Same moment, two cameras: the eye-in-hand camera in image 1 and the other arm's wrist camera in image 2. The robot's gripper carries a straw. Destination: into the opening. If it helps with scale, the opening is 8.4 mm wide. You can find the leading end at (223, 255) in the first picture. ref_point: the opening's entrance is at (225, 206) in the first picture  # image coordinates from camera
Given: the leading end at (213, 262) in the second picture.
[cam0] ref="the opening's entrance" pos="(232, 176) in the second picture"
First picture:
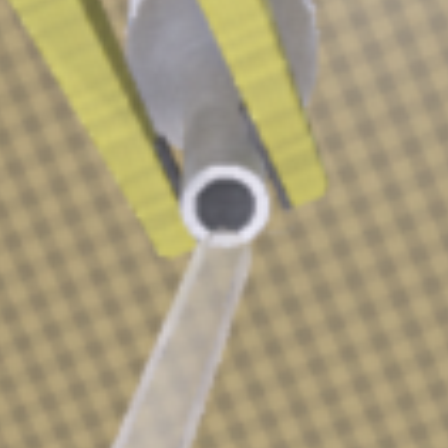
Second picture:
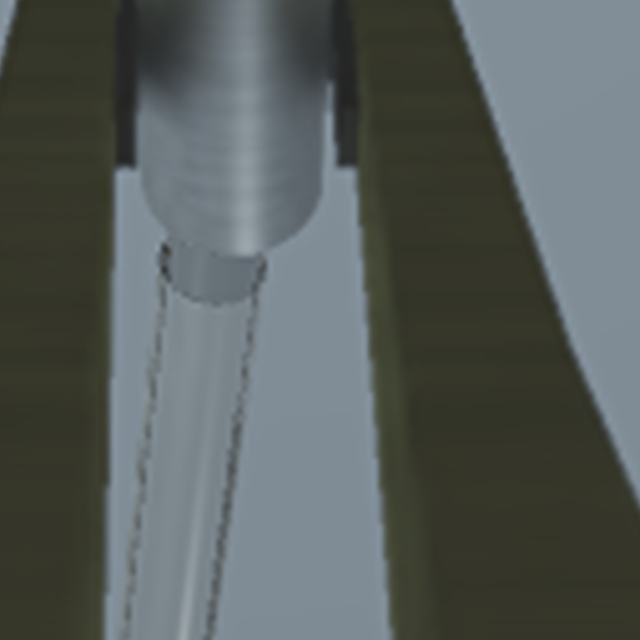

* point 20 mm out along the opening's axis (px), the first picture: (226, 264)
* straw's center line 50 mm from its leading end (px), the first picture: (167, 405)
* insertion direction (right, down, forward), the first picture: [0.09, -0.43, 0.90]
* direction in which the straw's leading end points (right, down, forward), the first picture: [0.22, -0.36, 0.91]
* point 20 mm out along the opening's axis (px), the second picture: (230, 362)
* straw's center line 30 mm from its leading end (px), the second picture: (177, 553)
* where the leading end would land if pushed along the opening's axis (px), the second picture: (213, 151)
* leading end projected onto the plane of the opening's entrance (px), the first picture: (222, 222)

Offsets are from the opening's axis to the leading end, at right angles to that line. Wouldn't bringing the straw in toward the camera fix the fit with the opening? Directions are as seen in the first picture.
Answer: Yes

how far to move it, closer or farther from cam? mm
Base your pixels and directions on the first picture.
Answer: closer, 2 mm

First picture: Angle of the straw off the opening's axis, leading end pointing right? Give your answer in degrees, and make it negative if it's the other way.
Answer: 7

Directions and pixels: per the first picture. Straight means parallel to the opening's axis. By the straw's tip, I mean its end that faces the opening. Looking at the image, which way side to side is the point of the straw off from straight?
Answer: Right

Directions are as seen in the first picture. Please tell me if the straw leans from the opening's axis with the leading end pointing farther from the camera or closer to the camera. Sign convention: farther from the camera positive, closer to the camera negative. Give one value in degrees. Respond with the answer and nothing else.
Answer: 4

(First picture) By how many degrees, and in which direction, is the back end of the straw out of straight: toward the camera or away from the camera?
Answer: 4°, toward the camera

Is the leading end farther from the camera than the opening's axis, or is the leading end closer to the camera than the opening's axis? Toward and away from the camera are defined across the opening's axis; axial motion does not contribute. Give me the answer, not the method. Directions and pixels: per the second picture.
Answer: farther

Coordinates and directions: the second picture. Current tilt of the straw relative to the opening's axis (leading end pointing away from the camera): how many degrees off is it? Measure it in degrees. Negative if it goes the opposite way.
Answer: 7

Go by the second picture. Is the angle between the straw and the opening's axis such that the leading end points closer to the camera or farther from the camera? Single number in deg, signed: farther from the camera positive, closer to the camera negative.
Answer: 7
